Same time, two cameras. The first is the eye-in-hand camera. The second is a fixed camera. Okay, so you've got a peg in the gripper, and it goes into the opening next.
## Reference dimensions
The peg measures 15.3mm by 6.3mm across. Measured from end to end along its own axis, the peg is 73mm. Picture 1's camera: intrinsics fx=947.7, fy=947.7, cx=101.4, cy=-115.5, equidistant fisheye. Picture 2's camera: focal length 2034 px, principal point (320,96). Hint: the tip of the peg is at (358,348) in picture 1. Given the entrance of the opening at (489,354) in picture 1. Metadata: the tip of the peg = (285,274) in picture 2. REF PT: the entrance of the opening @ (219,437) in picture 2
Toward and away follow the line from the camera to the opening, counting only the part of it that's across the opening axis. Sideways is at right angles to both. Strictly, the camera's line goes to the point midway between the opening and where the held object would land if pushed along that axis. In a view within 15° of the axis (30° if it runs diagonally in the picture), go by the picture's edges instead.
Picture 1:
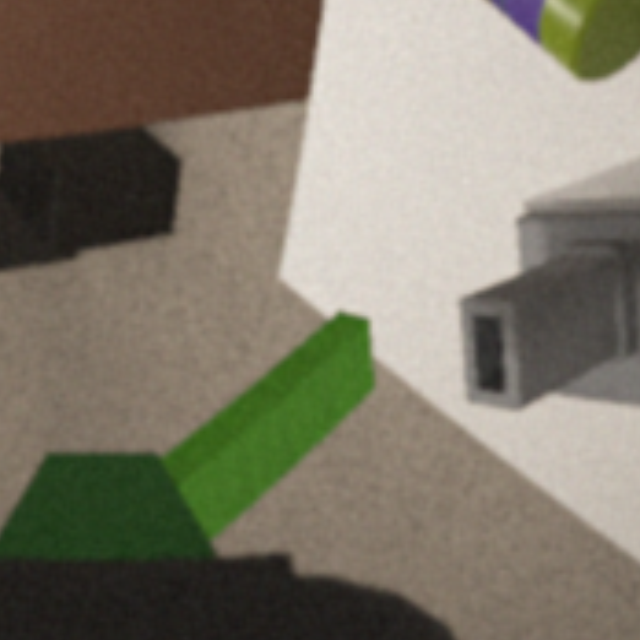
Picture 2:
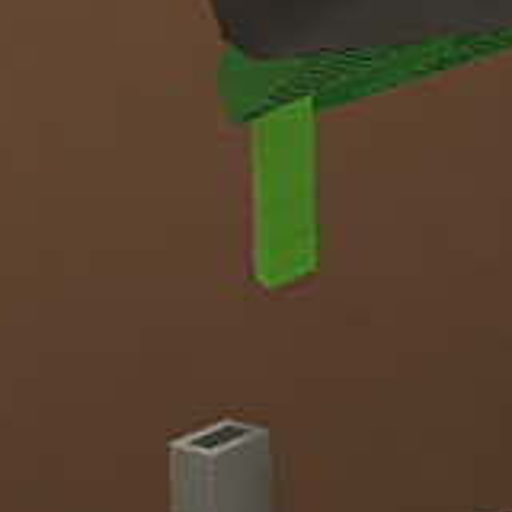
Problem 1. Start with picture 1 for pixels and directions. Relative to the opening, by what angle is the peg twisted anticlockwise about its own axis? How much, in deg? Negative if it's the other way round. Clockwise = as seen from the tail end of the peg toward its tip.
-15
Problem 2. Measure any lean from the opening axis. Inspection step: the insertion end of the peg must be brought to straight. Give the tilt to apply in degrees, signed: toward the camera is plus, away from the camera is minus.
6°
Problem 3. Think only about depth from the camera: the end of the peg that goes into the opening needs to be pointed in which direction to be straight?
Toward the camera
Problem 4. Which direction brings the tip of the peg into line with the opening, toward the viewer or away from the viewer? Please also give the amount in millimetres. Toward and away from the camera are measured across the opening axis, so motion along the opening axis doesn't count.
away, 16.3 mm
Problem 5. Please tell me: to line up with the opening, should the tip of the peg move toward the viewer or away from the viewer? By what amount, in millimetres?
away, 16.3 mm
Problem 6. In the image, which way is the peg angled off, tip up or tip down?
Tip up
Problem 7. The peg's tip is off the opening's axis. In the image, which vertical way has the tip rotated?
Up
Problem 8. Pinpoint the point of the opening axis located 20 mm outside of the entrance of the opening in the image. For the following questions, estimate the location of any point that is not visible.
(421,384)
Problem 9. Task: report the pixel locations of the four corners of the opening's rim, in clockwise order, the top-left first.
(471,313), (501,317), (506,395), (476,389)
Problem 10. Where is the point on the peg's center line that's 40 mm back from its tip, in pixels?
(202,487)
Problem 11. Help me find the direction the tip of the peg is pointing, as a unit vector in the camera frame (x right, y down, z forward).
[0.72, -0.20, 0.66]
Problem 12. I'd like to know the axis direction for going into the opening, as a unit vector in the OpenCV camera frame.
[0.90, 0.00, 0.44]
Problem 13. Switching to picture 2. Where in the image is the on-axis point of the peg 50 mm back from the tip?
(281,116)
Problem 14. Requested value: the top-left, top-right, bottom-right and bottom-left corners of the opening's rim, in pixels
(186,443), (228,425), (252,431), (210,449)
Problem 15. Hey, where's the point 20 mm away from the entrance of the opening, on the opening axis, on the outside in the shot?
(217,366)
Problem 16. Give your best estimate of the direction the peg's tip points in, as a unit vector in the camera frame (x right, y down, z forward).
[0.01, 0.86, 0.50]
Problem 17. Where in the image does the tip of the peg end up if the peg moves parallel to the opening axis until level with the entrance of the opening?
(288,428)
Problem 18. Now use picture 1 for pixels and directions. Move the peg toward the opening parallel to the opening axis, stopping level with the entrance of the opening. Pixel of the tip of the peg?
(522,283)
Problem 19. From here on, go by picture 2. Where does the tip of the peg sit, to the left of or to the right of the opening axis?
right
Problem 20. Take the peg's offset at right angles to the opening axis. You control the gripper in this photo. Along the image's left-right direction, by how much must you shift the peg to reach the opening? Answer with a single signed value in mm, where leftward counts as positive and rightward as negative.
+18.8 mm
